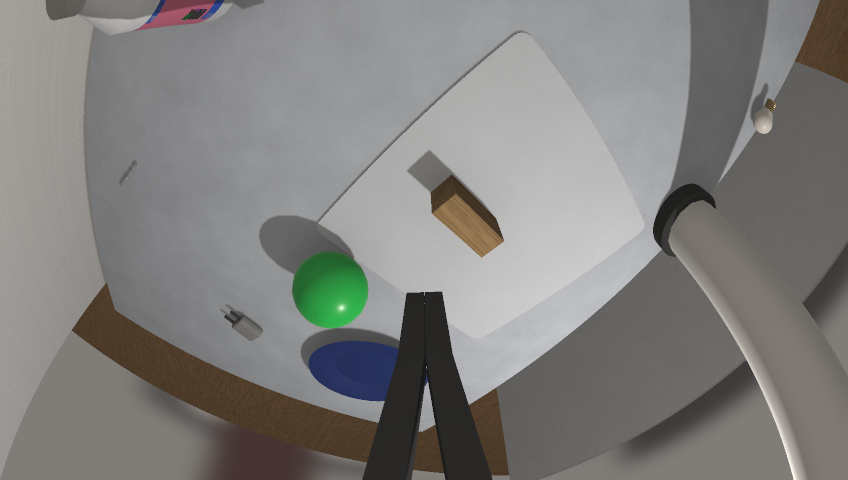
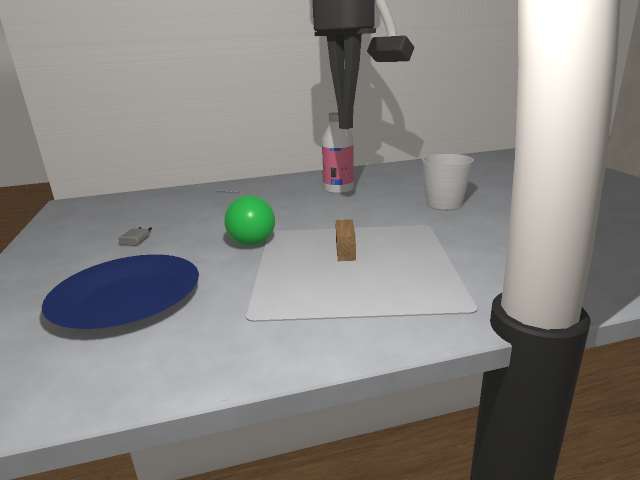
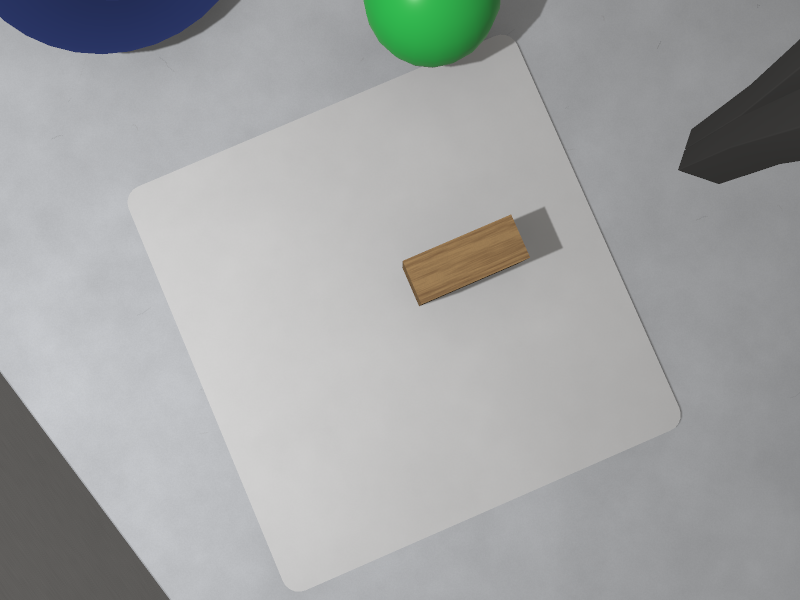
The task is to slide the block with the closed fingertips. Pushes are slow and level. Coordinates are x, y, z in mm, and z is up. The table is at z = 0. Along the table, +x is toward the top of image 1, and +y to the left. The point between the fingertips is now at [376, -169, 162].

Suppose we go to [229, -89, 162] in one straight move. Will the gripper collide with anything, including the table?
No.
